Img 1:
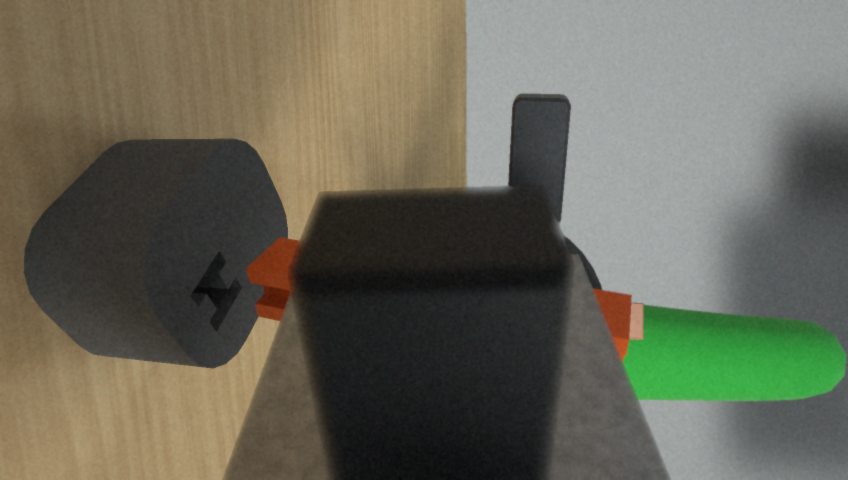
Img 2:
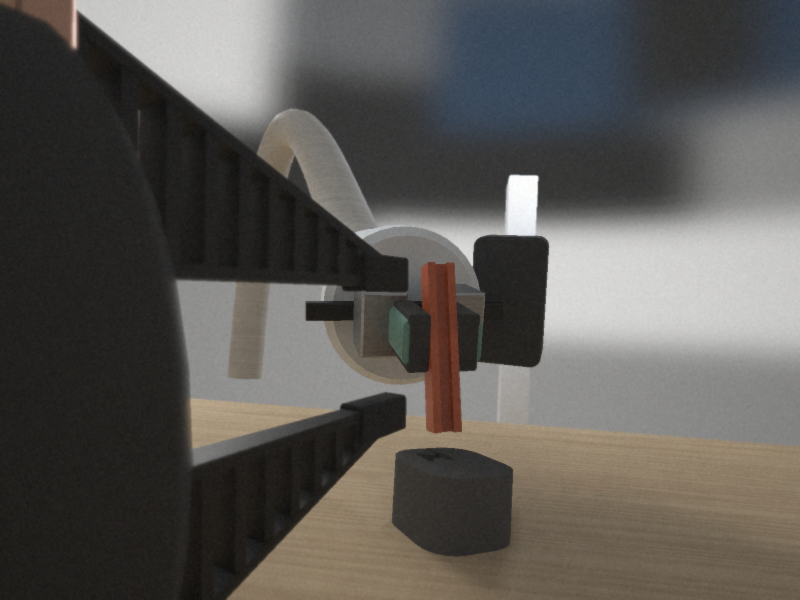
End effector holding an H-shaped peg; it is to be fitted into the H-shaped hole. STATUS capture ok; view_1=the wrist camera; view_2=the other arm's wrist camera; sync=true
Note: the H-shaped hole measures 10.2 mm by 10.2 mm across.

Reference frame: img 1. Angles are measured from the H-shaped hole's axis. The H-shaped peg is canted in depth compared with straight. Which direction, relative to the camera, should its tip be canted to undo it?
Toward the camera

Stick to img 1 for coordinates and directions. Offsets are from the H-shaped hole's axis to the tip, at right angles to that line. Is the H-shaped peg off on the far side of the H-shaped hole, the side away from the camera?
Yes

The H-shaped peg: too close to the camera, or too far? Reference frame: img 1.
Too far

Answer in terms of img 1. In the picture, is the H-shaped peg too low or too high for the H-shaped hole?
It's too high in the picture.

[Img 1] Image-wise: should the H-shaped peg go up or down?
Down

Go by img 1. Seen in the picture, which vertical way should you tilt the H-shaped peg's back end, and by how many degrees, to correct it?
Up, 6°

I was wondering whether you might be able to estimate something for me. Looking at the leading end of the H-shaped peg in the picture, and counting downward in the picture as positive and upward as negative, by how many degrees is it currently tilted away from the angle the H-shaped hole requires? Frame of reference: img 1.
-6°

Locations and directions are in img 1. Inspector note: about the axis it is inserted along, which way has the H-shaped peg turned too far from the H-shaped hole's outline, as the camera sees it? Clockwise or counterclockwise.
clockwise
